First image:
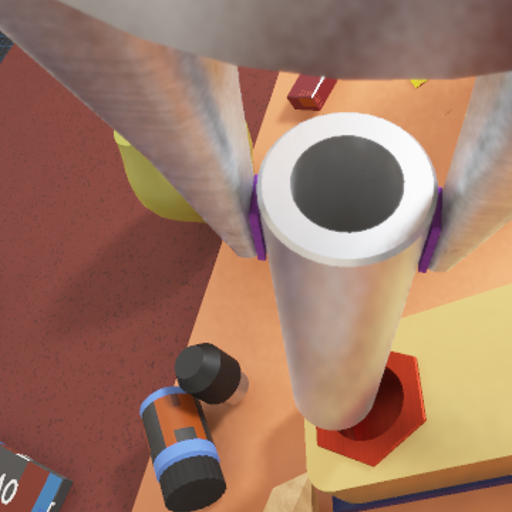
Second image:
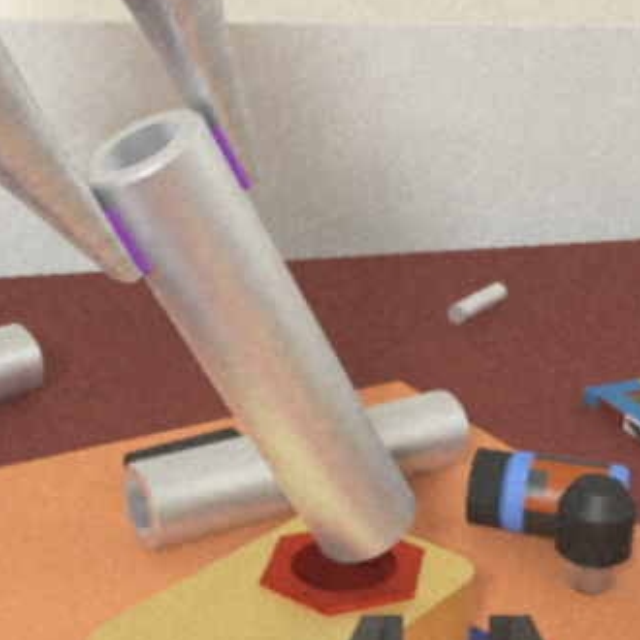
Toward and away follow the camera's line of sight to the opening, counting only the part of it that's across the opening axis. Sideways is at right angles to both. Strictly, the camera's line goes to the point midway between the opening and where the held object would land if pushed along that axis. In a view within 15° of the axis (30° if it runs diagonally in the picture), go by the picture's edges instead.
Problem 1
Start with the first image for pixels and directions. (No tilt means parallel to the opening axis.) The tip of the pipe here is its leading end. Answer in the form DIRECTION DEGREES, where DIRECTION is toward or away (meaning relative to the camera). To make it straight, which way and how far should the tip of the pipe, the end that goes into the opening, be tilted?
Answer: toward 26

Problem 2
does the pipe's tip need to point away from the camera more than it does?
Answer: no

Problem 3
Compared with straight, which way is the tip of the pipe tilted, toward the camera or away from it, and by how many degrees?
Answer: Away from the camera, 26°

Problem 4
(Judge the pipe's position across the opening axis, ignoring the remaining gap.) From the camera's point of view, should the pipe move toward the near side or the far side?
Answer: Toward the near side.
